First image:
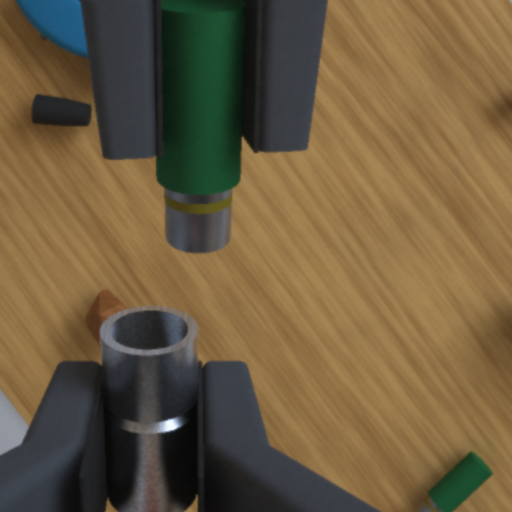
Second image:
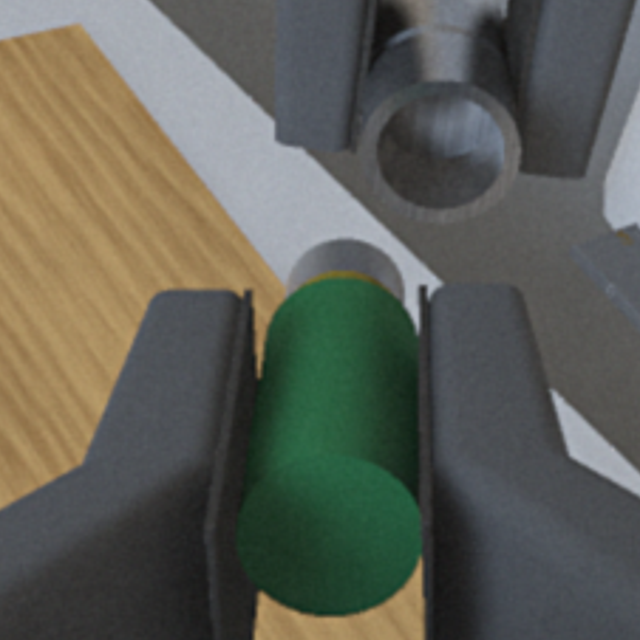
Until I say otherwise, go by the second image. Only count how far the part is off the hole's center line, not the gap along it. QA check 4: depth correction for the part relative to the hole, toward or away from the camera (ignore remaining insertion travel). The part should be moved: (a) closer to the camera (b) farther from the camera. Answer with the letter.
a
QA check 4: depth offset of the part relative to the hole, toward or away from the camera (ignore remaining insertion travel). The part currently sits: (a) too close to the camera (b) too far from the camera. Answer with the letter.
b
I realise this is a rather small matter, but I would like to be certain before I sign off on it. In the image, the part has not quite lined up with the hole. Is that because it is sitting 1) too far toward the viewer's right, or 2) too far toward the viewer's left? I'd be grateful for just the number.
2
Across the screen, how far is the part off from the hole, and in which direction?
9 mm to the left
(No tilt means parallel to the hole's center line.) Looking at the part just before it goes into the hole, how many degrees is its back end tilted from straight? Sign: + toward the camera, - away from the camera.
+4.2°
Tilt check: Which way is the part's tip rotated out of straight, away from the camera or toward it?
The tip is rotated 4.2° away from the camera.
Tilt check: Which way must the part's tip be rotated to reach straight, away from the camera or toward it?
The tip must be rotated 4.2° toward the camera.
